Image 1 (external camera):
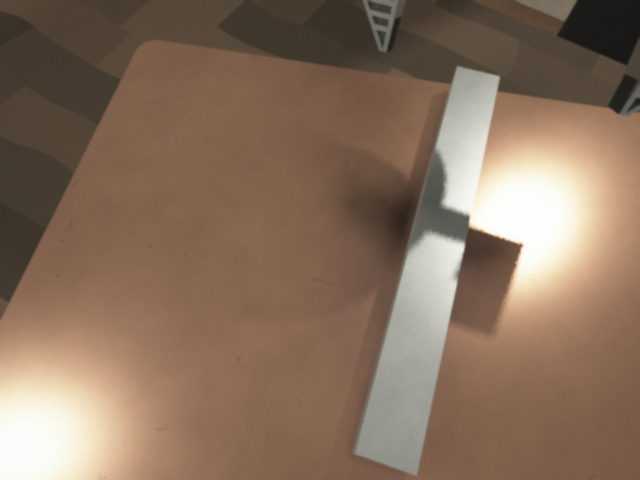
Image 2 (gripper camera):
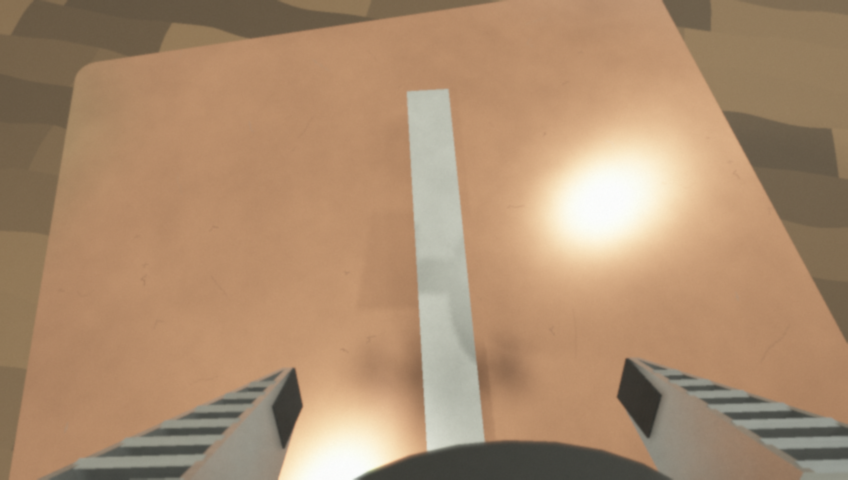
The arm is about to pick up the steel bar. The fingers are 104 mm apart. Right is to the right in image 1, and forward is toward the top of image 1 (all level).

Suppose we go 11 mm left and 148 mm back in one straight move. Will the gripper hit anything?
No.
